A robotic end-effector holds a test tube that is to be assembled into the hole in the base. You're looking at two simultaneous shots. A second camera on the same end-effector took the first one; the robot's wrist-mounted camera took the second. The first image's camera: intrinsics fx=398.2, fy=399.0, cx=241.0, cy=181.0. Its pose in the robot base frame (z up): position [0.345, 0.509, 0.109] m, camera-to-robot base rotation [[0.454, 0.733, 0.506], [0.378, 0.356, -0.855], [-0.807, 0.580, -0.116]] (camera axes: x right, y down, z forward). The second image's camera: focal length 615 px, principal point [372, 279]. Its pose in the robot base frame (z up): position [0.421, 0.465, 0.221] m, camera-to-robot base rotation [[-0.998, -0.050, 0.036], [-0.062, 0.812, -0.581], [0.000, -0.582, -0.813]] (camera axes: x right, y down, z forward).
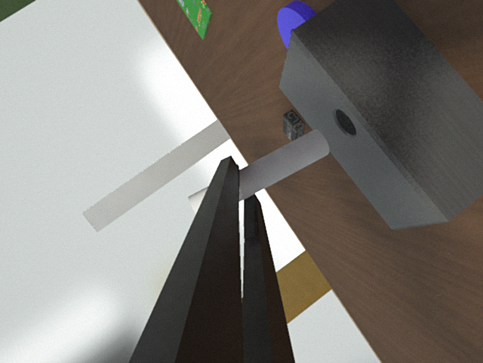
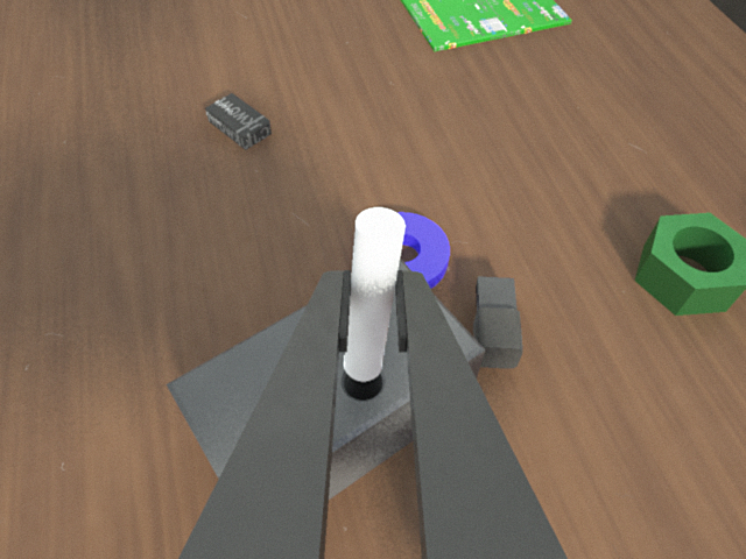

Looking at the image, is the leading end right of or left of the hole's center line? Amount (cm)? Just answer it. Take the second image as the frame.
0.01 cm left

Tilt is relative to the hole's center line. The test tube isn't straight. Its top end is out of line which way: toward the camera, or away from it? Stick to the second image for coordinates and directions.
away

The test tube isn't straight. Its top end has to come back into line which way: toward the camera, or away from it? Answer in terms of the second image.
toward

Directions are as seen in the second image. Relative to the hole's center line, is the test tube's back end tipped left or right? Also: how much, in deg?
5° right

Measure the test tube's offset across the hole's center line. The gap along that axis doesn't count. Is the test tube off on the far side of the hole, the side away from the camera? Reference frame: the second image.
No

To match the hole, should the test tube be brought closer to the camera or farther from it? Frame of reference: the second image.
Farther

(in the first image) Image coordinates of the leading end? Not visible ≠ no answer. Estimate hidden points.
[322, 141]

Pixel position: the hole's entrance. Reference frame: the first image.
[344, 123]

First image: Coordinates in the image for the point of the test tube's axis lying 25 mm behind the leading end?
[267, 170]

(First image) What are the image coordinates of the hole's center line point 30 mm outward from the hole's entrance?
[286, 166]

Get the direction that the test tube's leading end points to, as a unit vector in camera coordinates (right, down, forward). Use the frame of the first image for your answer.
[0.88, -0.47, 0.04]

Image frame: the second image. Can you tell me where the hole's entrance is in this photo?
[363, 381]

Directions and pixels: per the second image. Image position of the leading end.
[362, 366]

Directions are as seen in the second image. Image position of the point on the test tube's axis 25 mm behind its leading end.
[369, 314]

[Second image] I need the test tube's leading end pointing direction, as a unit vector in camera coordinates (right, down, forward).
[-0.08, 0.68, 0.73]

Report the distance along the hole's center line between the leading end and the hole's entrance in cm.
1.21 cm

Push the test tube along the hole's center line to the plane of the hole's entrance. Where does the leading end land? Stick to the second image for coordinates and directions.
[363, 384]

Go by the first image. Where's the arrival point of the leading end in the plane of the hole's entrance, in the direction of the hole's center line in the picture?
[346, 124]
